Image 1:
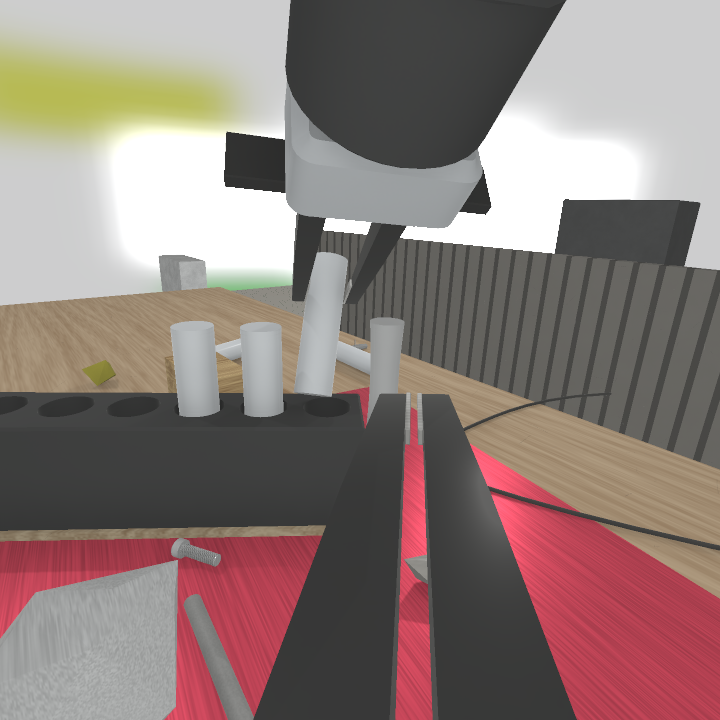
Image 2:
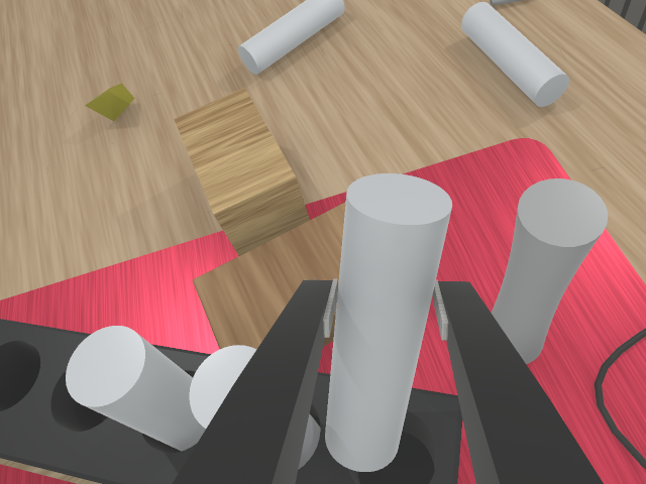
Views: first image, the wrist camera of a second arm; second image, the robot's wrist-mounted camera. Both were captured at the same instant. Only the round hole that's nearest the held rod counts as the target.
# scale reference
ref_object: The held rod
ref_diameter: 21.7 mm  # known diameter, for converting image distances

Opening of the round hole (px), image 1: [327, 406]
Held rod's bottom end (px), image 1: [312, 394]
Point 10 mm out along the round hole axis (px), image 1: [327, 390]
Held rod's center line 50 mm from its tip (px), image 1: [323, 309]
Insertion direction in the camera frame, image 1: [-0.03, 0.95, 0.32]
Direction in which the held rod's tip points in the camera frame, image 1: [-0.11, 0.98, -0.13]
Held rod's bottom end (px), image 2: [361, 437]
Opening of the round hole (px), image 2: [390, 452]
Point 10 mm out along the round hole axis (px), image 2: [388, 446]
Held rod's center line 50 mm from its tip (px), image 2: [381, 310]
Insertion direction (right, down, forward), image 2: [0.17, 0.53, 0.83]
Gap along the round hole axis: 7.0 mm
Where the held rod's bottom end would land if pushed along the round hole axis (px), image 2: [364, 442]
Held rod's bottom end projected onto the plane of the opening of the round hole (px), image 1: [312, 405]
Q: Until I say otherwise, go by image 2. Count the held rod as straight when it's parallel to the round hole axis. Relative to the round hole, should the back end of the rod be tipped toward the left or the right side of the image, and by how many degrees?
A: Toward the left side, 12 degrees
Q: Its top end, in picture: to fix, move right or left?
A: left
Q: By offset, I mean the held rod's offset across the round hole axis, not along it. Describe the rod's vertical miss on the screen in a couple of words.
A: Too far up
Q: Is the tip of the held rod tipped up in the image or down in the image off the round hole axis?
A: Down
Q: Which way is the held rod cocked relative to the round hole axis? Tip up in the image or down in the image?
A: Down
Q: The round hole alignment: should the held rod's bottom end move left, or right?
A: Right
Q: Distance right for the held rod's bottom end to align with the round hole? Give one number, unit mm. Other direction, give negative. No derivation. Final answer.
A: +7.8
